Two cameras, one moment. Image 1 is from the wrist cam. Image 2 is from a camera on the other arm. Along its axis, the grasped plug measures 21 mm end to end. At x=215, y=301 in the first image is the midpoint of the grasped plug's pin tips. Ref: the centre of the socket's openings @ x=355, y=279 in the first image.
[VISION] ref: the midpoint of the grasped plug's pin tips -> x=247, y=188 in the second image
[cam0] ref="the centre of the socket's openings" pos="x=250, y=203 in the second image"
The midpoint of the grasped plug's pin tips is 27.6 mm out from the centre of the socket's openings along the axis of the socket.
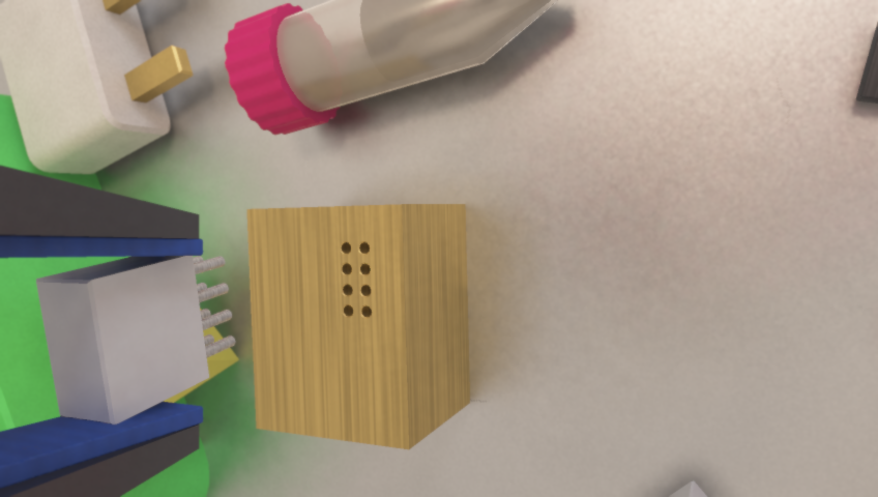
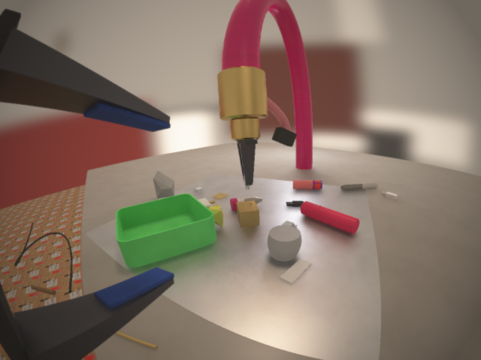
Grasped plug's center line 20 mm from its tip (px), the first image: x=77, y=350
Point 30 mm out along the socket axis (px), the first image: x=228, y=306
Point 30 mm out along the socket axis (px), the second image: x=249, y=186
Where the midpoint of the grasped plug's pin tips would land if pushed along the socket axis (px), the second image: x=247, y=204
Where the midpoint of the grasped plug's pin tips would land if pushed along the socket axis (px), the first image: x=333, y=278
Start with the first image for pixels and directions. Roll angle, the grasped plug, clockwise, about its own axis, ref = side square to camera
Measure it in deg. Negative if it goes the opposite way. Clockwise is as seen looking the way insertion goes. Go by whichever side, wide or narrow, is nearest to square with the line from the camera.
17
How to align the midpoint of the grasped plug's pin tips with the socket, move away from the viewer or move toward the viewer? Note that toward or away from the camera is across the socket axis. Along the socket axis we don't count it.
Toward
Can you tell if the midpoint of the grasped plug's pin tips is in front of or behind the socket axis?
Behind
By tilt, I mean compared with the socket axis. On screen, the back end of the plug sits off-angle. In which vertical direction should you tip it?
Up
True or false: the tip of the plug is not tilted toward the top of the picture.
False
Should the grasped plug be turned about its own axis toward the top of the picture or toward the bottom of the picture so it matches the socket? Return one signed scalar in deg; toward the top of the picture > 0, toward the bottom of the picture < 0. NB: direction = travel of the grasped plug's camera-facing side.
0
